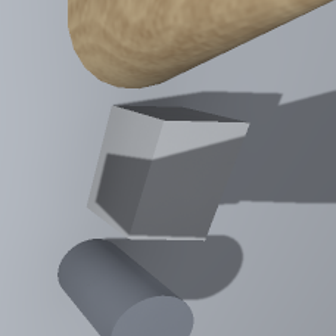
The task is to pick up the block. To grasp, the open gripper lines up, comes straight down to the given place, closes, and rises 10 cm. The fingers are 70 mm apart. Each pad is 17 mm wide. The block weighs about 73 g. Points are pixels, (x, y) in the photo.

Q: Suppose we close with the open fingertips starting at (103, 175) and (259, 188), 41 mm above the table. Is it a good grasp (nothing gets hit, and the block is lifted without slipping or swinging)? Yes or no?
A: Yes
